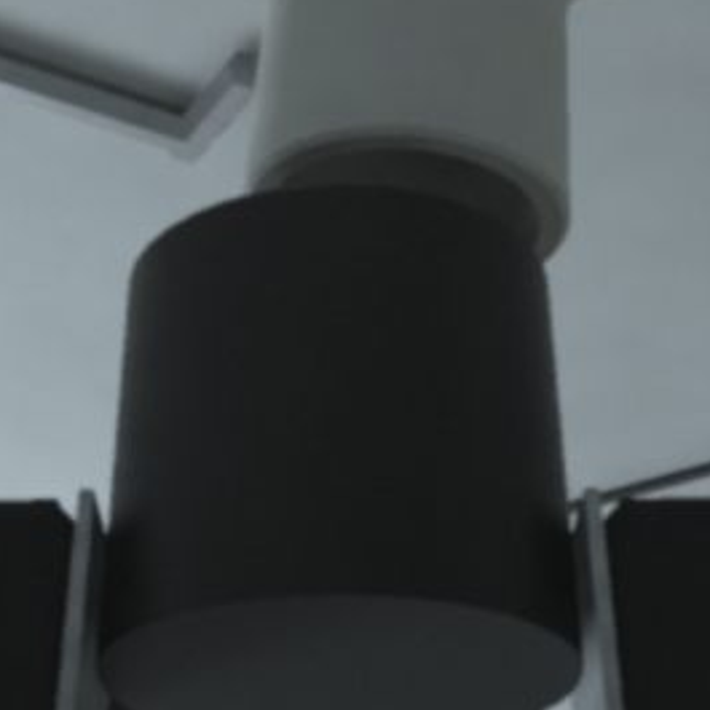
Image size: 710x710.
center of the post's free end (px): [404, 222]
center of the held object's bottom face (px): [338, 292]
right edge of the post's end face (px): [562, 234]
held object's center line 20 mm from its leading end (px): [339, 602]
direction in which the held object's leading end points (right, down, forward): [0.00, -0.76, 0.65]
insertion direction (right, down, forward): [0.07, -0.76, 0.64]
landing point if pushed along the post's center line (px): [343, 226]
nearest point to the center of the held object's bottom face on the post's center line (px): [400, 288]
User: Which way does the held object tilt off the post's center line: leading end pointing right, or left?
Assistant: left
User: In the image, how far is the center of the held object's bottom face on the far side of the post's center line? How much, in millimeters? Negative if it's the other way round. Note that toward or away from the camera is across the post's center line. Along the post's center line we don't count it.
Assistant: 1
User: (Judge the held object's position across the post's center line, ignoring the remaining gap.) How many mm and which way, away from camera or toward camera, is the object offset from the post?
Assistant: 1 mm away from the camera.
